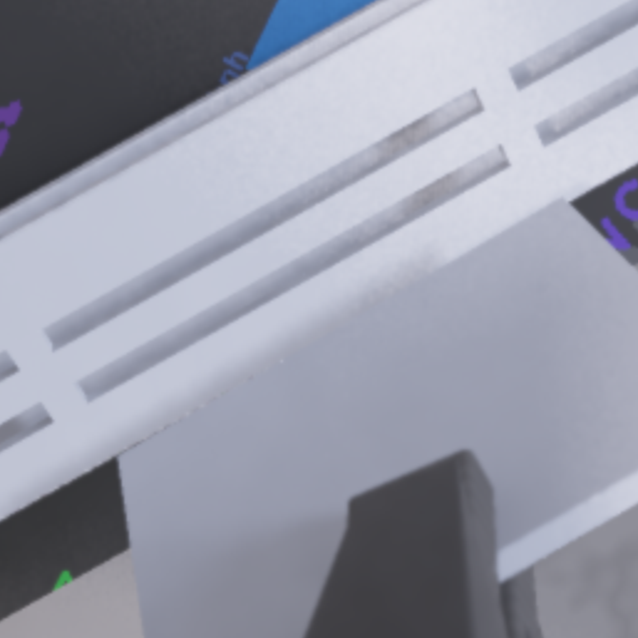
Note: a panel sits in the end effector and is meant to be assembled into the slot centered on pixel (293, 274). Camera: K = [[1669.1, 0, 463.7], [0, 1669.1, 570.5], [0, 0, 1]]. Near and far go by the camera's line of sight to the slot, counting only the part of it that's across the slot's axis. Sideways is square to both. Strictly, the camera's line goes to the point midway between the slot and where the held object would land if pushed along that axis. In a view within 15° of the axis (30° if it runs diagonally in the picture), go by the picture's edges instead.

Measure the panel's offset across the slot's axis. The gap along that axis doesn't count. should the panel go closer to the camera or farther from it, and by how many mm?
closer to the camera, 5.5 mm
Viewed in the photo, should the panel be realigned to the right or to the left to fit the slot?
Left
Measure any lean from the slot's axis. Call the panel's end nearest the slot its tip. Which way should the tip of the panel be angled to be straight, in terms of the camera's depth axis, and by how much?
Away from the camera, 4.0°
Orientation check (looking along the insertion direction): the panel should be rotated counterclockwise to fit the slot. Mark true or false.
False
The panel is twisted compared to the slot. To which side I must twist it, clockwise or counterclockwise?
Clockwise
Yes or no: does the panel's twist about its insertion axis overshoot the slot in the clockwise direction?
No
